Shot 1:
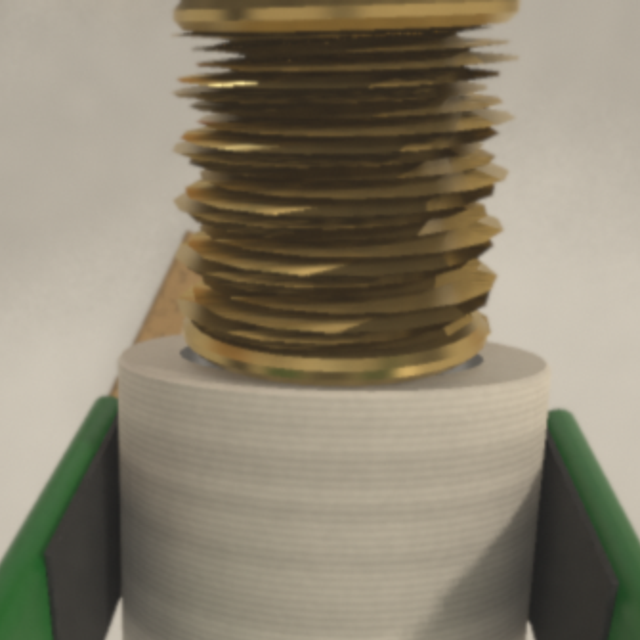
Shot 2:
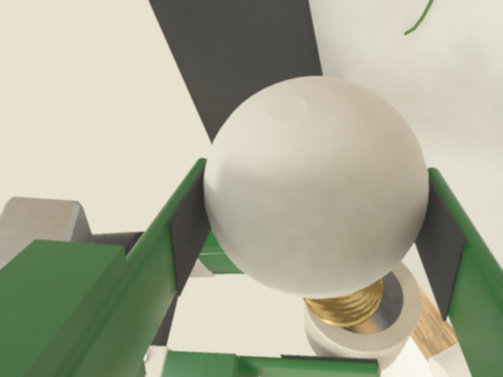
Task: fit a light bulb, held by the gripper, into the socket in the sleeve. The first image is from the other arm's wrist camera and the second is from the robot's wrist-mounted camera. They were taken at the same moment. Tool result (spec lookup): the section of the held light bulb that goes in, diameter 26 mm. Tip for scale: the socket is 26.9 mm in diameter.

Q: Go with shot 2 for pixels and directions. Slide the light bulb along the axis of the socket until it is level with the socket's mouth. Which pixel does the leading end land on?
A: (342, 292)

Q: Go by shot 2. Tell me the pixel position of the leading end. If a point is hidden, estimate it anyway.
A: (342, 289)

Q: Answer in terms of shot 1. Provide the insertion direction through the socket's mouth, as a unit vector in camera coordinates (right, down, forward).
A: [0.00, 0.97, 0.25]

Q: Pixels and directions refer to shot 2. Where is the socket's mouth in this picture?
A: (360, 293)

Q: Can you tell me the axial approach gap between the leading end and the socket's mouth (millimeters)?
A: 2.2

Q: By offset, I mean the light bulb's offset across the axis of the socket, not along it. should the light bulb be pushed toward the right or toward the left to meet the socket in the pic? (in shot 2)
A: toward the right

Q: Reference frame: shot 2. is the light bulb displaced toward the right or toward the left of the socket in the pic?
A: toward the left

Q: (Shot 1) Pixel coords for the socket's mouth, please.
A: (328, 353)

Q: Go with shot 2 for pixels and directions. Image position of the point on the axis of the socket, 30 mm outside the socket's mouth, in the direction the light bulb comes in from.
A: (370, 249)

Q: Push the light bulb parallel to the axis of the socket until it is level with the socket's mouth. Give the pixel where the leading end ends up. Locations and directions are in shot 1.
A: (330, 363)

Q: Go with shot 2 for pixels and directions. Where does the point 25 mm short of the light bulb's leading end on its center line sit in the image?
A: (331, 253)

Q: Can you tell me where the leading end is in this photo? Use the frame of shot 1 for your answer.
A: (331, 337)

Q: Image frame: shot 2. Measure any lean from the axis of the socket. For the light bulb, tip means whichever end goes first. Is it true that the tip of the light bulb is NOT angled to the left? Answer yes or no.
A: yes
